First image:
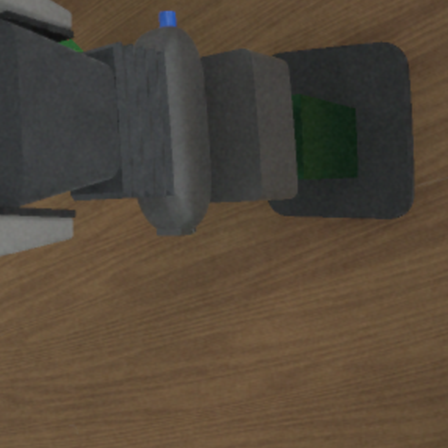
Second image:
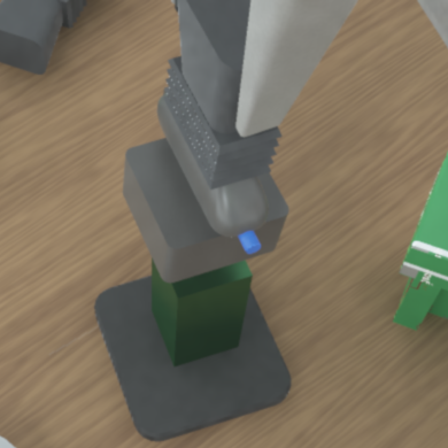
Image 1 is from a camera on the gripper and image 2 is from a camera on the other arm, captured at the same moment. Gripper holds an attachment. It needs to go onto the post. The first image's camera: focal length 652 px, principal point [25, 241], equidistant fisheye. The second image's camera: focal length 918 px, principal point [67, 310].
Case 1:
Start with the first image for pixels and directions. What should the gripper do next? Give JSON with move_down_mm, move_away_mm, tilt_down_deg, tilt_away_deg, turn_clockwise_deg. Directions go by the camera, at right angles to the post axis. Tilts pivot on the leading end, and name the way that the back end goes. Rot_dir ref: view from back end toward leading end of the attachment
{"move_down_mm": 0.5, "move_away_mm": 2.1, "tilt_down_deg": 0, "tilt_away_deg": -4, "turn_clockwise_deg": 3}
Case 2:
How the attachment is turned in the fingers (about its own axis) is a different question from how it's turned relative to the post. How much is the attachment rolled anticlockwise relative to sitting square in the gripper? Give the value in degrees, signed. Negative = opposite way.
0
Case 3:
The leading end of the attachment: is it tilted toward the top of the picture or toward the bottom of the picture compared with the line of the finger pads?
Up
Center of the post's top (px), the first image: [264, 138]
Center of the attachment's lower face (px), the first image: [236, 133]
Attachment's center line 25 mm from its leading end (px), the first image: [176, 128]
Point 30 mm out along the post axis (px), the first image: [211, 134]
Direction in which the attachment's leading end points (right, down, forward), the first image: [0.78, -0.08, 0.62]
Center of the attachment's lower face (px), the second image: [197, 218]
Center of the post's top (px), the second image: [201, 254]
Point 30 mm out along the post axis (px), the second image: [206, 198]
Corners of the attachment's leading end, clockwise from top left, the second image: [119, 188], [228, 156], [279, 249], [164, 285]
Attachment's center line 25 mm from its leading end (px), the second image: [209, 164]
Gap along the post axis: 21 mm
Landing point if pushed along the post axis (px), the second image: [194, 257]
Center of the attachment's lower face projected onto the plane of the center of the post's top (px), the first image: [271, 137]
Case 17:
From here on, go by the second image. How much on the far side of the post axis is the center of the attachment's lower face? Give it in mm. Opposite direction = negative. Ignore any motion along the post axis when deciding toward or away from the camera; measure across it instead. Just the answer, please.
-1
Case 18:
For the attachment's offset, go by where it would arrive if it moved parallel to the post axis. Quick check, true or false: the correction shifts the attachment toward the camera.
False
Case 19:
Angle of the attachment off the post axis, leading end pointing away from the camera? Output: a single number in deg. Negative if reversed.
-1
